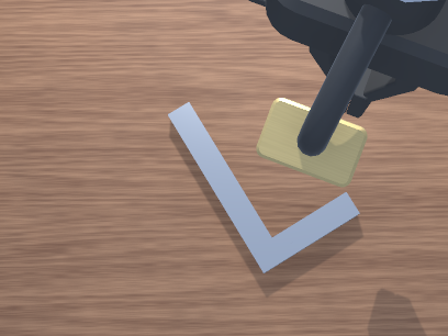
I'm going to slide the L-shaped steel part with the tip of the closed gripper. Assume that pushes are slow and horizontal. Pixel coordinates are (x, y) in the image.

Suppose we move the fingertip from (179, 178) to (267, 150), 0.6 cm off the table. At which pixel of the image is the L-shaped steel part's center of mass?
(254, 199)

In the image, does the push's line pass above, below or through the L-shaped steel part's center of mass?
Above it

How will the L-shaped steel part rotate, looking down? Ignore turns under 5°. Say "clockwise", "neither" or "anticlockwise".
clockwise
